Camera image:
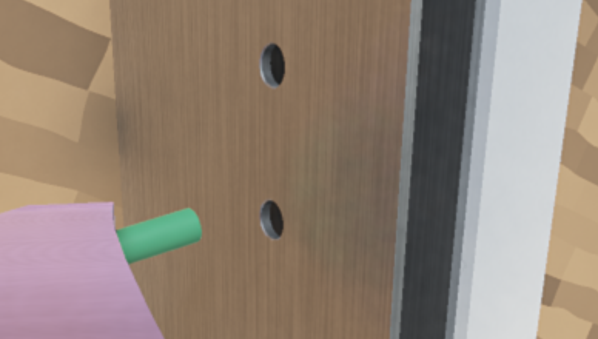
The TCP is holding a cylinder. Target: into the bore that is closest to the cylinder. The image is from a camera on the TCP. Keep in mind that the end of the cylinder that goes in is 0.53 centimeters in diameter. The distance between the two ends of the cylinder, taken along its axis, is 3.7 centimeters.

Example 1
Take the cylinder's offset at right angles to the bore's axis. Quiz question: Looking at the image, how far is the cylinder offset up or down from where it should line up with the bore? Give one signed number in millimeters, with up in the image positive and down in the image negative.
+1.6 mm

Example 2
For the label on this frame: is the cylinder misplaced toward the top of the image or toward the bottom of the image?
Top

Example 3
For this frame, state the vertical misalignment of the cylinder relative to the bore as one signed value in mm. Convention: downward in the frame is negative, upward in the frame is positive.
+1.6 mm

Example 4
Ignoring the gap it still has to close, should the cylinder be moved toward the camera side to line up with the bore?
Yes

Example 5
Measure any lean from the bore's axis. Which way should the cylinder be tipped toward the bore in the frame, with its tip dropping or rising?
dropping

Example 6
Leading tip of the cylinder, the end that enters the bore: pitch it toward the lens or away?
Away

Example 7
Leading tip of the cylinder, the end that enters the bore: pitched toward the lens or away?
Toward the lens
